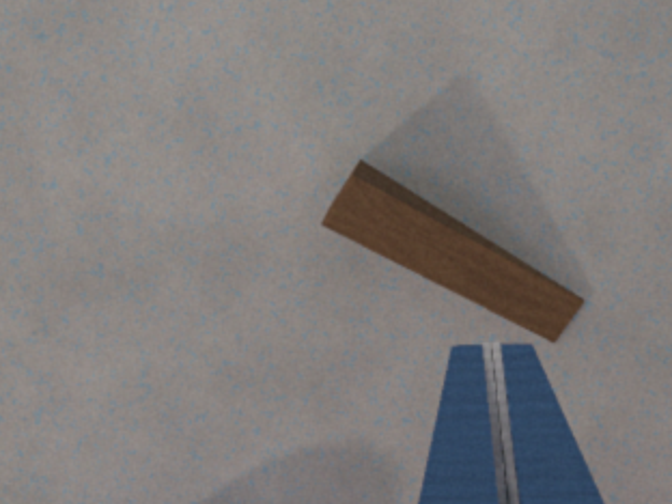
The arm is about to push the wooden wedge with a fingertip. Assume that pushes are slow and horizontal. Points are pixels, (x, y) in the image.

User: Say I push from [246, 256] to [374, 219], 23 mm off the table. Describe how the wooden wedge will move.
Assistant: It slides, and turns clockwise by about 15° (seen from above).
